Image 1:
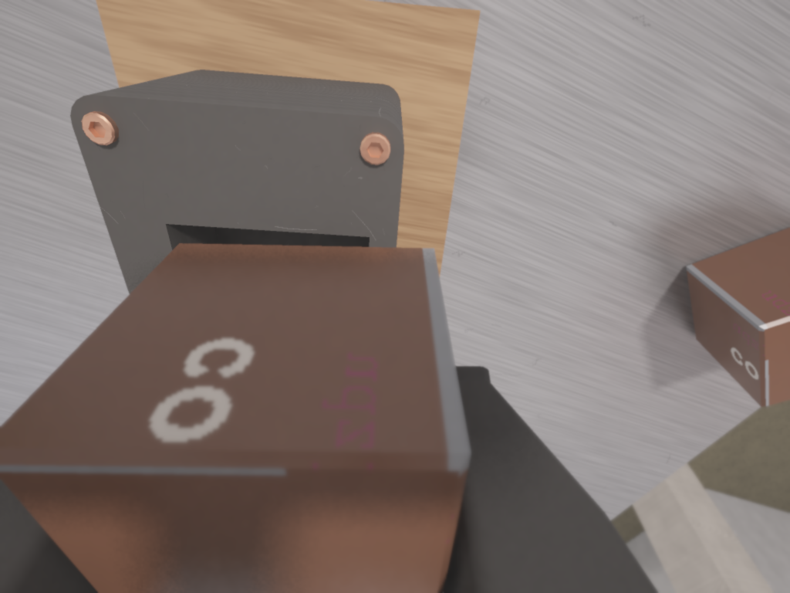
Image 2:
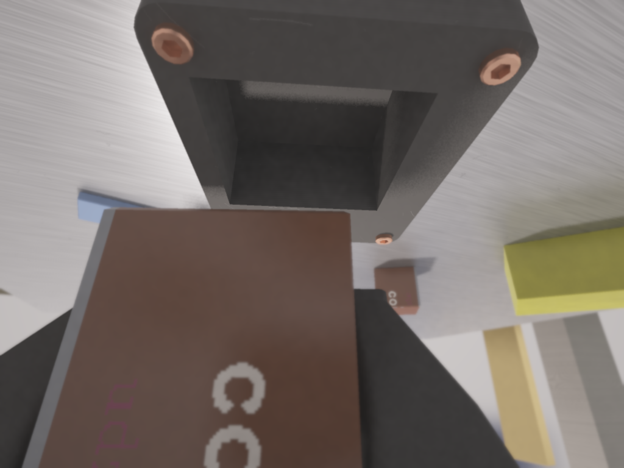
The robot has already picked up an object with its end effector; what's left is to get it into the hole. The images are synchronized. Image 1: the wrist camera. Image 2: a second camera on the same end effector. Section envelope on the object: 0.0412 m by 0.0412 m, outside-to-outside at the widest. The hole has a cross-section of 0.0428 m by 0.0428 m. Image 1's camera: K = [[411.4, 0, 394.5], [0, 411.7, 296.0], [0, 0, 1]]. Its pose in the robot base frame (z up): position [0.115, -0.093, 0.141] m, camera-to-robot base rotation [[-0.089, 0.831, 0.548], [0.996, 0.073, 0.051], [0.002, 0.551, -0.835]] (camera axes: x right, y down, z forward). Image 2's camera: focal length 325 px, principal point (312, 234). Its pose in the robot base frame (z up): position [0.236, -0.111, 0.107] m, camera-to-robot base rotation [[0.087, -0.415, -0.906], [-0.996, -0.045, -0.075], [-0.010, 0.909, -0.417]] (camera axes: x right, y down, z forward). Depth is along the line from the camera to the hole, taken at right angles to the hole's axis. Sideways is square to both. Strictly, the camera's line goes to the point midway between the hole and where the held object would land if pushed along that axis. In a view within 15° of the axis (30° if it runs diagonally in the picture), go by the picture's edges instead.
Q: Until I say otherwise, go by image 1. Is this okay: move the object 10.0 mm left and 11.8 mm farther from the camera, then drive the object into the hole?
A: Not yet. Twist the object 2.8° clockwise, as seen from its rear end. Then make that move, and guide it straight in.
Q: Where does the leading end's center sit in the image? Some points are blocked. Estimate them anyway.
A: (318, 340)
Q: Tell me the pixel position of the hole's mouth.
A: (277, 312)
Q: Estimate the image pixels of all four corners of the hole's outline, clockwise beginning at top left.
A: (165, 223), (369, 237), (363, 381), (203, 373)
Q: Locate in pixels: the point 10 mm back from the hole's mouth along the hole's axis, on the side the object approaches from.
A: (266, 338)
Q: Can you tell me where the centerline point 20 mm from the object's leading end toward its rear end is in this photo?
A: (298, 425)
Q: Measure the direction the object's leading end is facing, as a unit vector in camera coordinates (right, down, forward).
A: [0.00, -0.55, 0.83]
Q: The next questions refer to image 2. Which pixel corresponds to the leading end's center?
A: (247, 251)
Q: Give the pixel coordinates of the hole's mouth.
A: (308, 162)
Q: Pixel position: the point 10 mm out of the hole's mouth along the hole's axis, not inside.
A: (308, 199)
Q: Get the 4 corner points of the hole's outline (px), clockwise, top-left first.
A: (188, 77), (438, 93), (376, 210), (229, 204)
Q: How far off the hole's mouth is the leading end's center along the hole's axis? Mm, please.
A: 19.4 mm
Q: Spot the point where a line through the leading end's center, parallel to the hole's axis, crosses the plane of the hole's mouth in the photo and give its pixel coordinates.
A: (254, 179)
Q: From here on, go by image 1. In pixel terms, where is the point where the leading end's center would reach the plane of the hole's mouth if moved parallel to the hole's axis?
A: (331, 286)
